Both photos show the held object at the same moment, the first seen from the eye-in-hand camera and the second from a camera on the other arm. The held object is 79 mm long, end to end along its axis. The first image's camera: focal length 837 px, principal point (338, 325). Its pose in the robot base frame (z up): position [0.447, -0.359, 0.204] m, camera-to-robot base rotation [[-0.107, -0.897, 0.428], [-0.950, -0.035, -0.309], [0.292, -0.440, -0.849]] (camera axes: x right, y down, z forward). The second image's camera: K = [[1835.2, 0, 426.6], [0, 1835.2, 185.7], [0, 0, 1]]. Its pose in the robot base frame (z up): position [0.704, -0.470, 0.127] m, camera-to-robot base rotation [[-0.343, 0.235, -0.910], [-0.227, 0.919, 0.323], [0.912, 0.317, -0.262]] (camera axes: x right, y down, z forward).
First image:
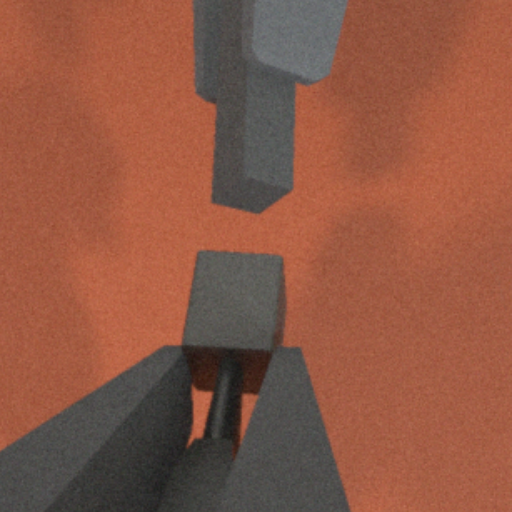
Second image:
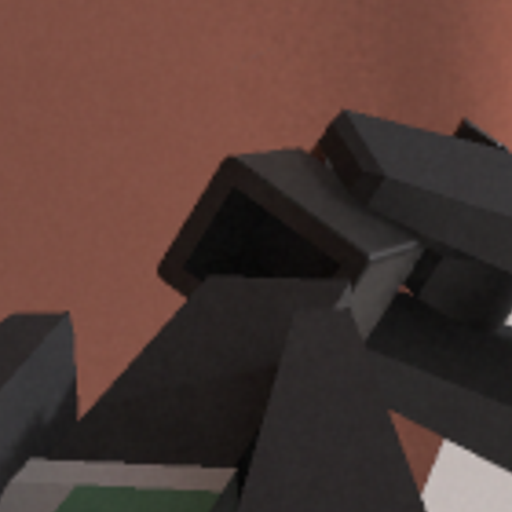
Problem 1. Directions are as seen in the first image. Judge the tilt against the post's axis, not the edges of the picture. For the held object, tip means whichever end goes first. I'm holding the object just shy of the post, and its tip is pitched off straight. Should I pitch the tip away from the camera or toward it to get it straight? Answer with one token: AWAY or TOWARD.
TOWARD

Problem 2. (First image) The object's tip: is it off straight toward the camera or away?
Away, by 12°.
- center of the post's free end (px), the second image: (281, 329)
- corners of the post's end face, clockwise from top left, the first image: (210, 203), (242, 176), (293, 189), (258, 214)
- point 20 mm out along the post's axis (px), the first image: (247, 292)

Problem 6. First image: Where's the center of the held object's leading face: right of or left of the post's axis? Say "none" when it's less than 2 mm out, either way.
none

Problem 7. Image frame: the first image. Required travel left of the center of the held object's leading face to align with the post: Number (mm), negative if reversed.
-0.7

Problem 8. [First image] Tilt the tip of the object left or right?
Left

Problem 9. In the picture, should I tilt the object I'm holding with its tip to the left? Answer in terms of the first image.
Yes
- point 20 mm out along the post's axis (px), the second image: (319, 273)

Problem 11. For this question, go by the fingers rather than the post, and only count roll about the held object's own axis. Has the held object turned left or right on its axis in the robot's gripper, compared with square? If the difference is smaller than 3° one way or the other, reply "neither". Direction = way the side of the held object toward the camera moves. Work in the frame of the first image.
neither
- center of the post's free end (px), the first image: (251, 196)

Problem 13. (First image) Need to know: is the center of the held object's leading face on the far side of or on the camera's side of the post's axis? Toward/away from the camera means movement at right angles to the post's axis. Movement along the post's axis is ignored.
far side

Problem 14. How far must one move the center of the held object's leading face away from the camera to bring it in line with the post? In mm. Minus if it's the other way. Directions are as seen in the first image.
-5.9
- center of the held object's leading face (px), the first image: (244, 279)
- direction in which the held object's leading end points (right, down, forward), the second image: [-0.30, 0.07, -0.95]
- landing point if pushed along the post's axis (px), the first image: (247, 208)
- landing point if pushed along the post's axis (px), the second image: (226, 309)
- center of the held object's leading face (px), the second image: (260, 266)
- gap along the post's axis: 15.5 mm
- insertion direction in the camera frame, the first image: [0.01, -0.96, 0.27]

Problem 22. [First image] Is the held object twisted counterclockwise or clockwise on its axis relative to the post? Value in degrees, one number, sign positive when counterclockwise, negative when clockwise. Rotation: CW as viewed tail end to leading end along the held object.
32

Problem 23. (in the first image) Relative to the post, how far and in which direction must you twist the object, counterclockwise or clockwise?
Twist it 32° clockwise.
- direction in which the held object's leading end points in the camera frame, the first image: [0.06, -0.88, 0.48]
